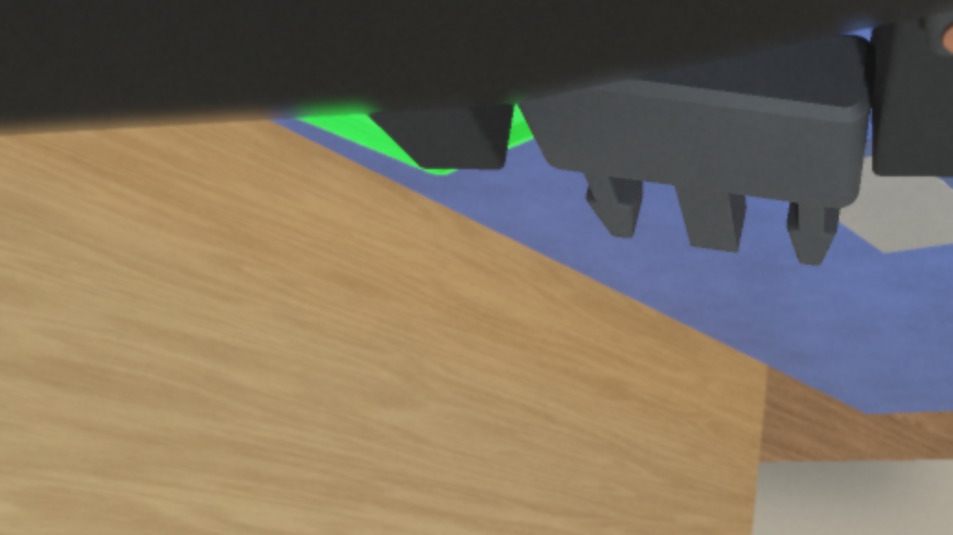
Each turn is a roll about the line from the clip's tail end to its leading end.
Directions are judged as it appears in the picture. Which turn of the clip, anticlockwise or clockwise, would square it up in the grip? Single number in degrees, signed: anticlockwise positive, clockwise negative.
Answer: 8

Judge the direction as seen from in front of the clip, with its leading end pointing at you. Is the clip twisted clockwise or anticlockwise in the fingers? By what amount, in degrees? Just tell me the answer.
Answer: 8° anticlockwise

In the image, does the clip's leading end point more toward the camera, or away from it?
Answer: away

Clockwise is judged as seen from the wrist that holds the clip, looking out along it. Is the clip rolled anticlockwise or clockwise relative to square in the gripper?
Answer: clockwise

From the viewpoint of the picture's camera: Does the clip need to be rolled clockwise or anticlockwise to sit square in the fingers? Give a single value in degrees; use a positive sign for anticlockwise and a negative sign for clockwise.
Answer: 8
